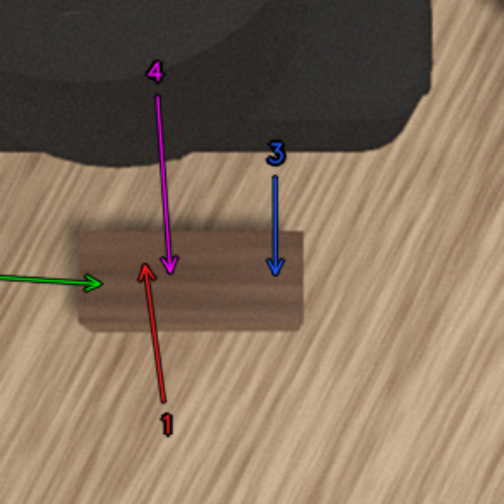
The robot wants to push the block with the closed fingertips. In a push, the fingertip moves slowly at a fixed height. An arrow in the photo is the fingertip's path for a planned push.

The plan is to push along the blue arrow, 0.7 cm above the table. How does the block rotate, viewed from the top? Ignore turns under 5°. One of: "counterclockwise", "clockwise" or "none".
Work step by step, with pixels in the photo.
The push goes from (275, 177) to (275, 273).
In the photo, it goes mostly down.
The center of mass is at (193, 283).
The push's line passes right of the center of mass.
Pushing down, right of the center of mass, turns it clockwise.
Answer: clockwise
